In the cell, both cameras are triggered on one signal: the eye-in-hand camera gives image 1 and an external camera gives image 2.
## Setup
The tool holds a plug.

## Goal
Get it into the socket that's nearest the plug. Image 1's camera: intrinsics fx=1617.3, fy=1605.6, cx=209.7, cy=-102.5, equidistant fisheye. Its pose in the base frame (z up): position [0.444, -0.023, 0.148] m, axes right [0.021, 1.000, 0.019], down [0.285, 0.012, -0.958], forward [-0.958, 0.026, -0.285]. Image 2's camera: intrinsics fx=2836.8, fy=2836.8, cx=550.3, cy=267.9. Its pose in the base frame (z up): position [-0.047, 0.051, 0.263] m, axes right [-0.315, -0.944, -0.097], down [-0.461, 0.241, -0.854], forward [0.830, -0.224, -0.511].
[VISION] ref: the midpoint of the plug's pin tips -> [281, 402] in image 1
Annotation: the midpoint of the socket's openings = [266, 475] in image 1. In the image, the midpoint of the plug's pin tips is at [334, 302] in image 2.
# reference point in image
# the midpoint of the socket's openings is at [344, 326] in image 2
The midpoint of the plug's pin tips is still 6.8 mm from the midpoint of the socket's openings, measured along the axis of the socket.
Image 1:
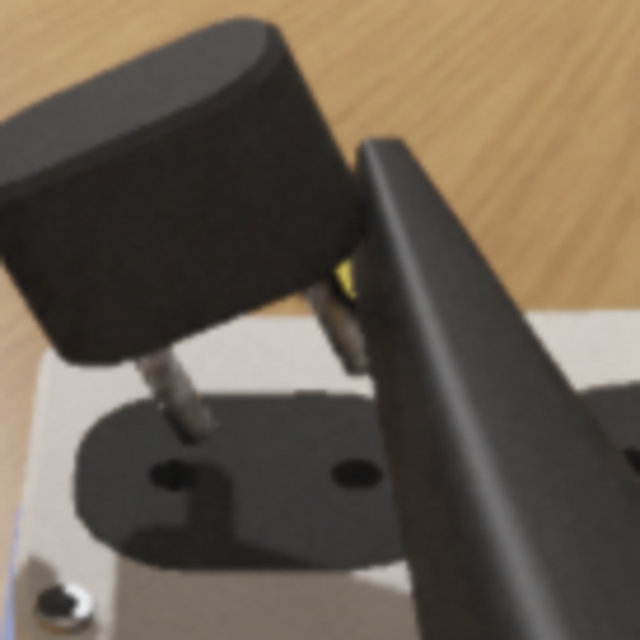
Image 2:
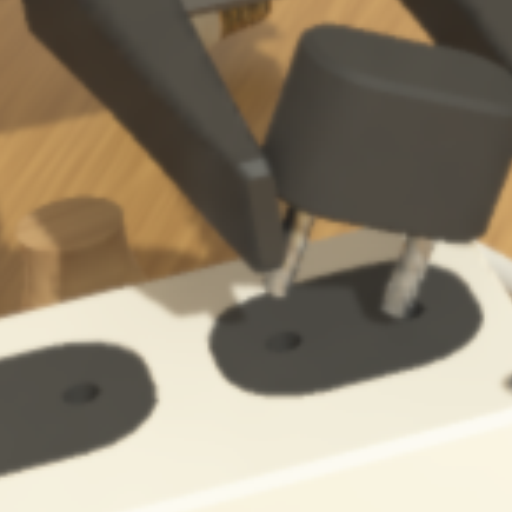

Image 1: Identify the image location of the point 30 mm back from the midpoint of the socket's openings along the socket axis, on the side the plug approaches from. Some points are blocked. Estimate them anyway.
[276, 228]
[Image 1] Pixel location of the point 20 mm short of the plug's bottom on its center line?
[198, 254]
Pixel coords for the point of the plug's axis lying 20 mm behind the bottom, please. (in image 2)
[378, 181]
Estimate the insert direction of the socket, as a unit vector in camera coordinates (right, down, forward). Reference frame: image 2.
[0.10, 0.85, 0.51]
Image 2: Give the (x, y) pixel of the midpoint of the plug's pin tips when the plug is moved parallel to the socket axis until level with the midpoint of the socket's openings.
[341, 341]
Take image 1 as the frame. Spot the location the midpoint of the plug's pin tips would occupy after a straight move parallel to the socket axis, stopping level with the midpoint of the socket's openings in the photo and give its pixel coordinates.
[279, 453]
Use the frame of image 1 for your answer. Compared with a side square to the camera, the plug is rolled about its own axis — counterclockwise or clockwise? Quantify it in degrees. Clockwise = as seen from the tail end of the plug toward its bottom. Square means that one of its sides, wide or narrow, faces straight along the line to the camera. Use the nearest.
13° clockwise
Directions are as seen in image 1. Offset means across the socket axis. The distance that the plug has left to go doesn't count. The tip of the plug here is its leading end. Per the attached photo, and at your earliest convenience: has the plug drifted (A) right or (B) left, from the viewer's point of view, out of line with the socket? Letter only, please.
A
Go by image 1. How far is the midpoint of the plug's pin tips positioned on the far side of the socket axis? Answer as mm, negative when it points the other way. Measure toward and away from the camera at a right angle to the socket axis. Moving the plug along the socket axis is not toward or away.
4
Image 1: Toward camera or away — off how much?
4 mm away from the camera.
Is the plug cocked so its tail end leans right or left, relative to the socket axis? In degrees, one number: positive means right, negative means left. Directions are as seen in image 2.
26
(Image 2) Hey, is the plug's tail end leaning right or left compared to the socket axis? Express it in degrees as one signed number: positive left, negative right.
-26
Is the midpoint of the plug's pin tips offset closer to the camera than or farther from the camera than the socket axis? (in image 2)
closer
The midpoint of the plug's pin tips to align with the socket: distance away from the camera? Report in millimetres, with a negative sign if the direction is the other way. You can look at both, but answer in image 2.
4
